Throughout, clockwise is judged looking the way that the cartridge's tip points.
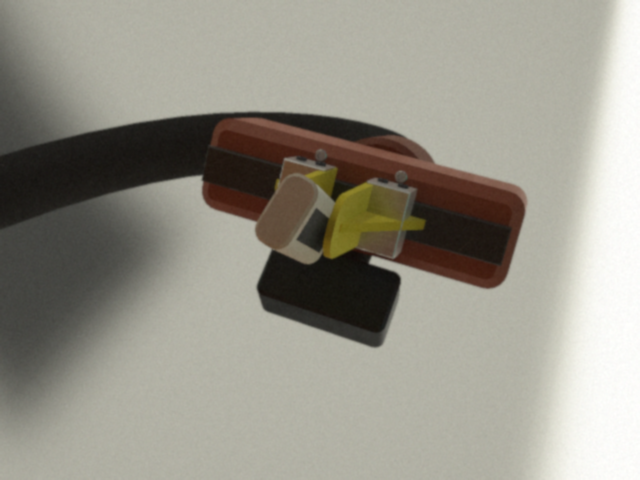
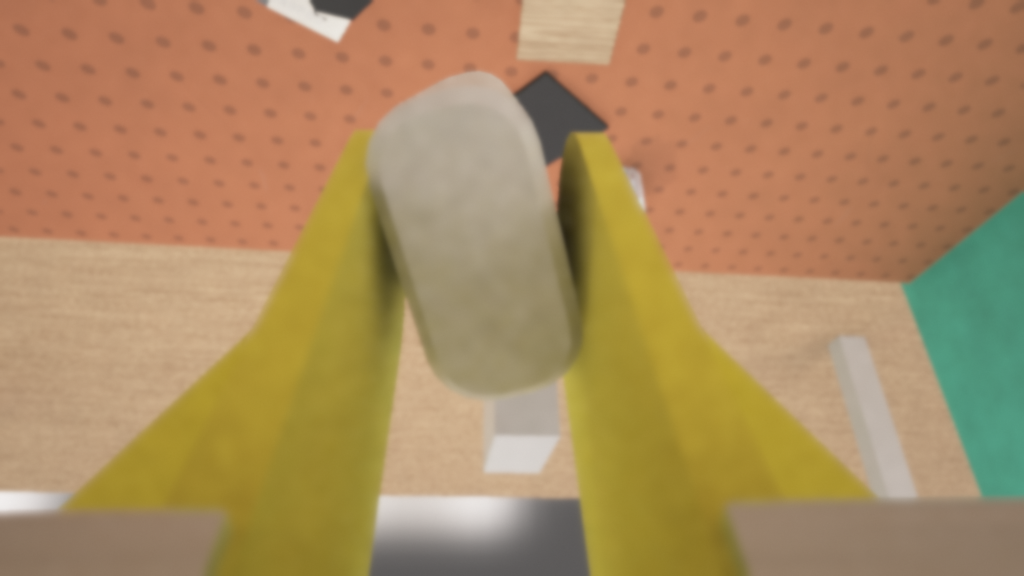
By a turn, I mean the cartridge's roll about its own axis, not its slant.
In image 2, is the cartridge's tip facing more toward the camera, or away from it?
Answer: Away

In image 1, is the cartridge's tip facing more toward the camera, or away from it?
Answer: Toward

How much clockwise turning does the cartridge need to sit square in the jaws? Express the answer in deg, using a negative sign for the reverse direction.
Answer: 15
